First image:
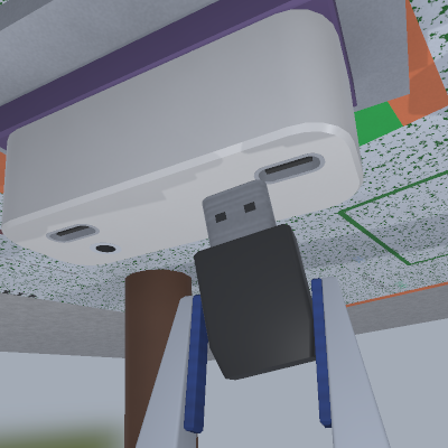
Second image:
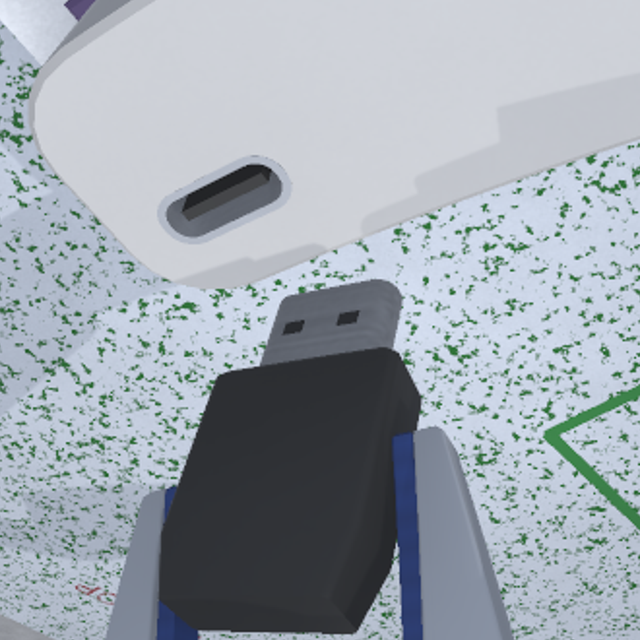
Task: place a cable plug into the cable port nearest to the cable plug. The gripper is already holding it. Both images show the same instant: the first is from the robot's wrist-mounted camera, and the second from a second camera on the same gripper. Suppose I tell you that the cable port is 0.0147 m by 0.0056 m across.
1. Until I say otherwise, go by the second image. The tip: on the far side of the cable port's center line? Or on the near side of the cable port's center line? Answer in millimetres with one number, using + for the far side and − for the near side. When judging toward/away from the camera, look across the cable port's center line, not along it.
3.2

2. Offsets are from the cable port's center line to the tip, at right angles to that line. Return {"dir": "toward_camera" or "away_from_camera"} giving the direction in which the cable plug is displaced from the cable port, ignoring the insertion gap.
{"dir": "away_from_camera"}

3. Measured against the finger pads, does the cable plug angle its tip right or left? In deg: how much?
Right, 8.8 degrees

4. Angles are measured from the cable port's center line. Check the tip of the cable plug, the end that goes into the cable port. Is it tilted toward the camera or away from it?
Toward the camera

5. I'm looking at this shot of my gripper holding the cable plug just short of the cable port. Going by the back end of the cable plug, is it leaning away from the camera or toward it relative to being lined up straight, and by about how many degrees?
Away from the camera, 4.7°

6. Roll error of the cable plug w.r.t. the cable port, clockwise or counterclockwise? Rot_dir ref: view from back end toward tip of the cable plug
Clockwise

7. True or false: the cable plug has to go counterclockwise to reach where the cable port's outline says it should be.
True.

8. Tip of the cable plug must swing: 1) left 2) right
1

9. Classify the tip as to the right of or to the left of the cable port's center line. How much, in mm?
Right, 14.7 mm
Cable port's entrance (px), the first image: [288, 169]
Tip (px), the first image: [233, 193]
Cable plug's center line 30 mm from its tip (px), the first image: [264, 333]
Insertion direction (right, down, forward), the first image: [-0.08, -0.97, 0.23]
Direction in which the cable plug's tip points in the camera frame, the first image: [-0.20, -0.94, 0.26]
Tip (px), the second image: [340, 302]
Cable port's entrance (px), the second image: [222, 201]
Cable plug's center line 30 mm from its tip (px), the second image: [273, 545]
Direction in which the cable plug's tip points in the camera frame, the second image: [0.22, -0.84, 0.49]
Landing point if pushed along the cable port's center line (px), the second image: [346, 247]
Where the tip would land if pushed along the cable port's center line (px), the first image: [231, 152]

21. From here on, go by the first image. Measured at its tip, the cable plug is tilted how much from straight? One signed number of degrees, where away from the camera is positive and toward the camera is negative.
+2.0°

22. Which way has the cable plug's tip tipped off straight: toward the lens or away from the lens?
Away from the lens, by 2.0°.
